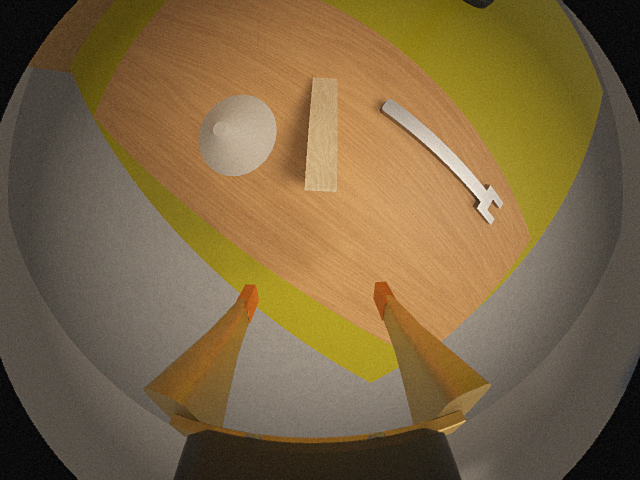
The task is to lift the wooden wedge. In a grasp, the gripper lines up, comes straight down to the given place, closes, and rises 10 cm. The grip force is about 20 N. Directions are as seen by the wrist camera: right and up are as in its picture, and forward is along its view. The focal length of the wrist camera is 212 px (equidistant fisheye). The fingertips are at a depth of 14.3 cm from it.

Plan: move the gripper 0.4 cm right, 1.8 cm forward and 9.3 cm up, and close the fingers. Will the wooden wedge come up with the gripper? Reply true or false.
true
